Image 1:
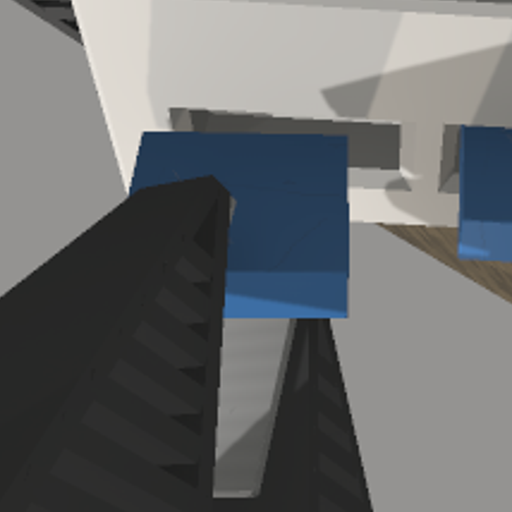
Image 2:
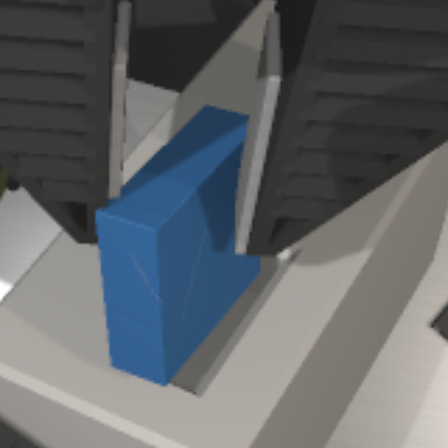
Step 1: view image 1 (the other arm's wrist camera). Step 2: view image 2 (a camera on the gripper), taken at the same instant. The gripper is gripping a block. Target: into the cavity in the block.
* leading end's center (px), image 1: (248, 156)
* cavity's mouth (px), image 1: (295, 151)
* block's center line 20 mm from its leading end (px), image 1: (236, 266)
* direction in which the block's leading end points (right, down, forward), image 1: [-0.07, -0.70, 0.72]
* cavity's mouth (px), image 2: (210, 299)
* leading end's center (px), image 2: (188, 318)
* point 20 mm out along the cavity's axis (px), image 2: (217, 190)
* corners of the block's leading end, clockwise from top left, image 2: (208, 257), (260, 273), (165, 388), (111, 367)
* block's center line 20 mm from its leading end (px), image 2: (183, 195)
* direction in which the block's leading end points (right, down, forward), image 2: [0.06, 0.70, 0.71]
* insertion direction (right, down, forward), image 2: [0.00, 0.60, 0.80]
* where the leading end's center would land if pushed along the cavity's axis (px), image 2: (188, 327)
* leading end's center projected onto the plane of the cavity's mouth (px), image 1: (250, 146)
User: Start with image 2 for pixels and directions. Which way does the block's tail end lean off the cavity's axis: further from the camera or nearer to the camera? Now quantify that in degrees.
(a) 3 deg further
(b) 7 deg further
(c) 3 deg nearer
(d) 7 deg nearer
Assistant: b
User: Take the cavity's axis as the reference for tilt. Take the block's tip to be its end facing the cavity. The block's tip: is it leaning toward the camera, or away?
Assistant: toward
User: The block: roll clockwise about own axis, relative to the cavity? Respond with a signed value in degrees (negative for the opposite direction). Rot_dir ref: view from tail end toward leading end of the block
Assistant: 1
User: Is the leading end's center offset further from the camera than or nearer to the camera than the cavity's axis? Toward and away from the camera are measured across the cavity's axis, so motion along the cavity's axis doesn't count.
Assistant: nearer
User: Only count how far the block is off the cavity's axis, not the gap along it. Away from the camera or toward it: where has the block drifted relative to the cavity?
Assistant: Toward it
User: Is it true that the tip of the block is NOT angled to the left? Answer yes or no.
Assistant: yes
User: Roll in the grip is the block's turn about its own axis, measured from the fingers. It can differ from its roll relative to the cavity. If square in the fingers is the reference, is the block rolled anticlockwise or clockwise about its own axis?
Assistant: clockwise
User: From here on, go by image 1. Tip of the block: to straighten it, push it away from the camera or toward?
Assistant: Toward
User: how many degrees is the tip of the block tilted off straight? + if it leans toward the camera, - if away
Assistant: -7°
